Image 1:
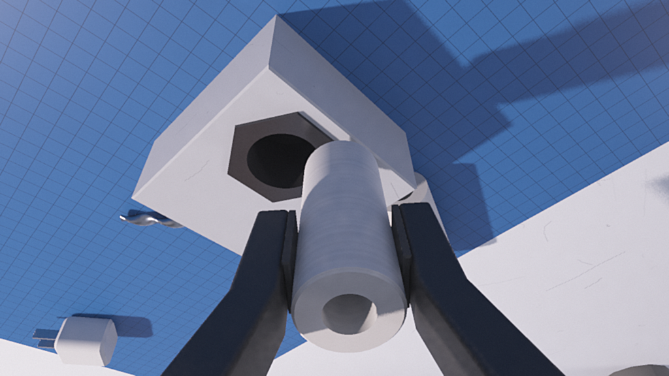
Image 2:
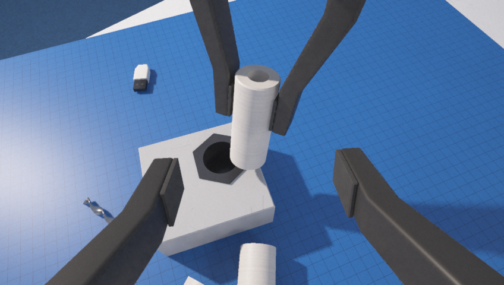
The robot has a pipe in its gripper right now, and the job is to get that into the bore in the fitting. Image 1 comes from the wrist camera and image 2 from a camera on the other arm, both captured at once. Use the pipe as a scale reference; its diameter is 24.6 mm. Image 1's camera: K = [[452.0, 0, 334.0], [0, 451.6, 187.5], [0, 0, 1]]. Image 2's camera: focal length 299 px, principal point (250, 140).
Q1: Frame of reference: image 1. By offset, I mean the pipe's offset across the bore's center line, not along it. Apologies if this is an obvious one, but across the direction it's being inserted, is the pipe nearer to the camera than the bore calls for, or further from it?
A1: nearer
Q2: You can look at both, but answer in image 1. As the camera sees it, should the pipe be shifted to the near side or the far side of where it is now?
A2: the far side
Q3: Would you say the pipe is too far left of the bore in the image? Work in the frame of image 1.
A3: No
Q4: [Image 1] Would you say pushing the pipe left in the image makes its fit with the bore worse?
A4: No
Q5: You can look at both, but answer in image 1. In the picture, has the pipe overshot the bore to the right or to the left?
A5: It has overshot to the right.
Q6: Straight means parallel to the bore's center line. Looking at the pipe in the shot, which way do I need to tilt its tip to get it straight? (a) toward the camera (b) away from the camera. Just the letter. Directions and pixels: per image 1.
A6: a
